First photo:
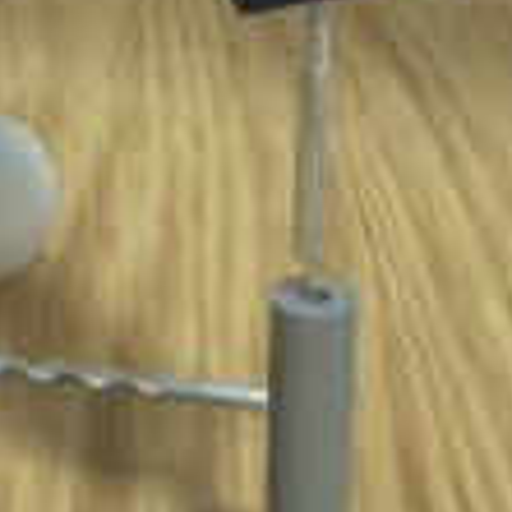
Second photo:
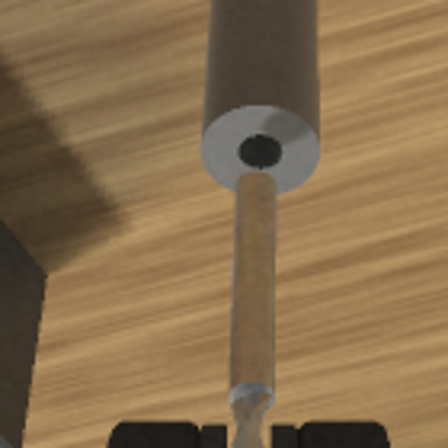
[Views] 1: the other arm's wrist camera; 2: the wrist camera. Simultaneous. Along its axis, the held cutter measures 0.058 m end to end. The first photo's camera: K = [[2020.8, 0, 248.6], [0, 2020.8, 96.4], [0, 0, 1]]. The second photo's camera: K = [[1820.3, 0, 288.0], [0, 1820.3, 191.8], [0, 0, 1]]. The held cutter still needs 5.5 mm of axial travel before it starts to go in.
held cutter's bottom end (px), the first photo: [307, 256]
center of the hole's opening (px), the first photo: [314, 295]
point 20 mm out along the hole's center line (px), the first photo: [319, 149]
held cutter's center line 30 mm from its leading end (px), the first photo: [315, 29]
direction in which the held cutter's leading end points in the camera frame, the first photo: [-0.02, 0.91, 0.40]
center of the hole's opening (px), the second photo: [260, 152]
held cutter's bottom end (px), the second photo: [255, 183]
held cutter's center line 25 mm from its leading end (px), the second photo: [251, 391]
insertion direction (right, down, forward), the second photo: [0.00, -0.66, 0.75]
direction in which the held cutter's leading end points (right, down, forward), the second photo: [0.00, -0.66, 0.75]
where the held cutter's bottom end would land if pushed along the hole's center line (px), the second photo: [256, 144]
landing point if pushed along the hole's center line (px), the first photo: [306, 295]

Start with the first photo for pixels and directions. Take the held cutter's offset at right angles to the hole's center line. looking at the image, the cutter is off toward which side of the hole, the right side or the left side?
the left side

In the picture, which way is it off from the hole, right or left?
left
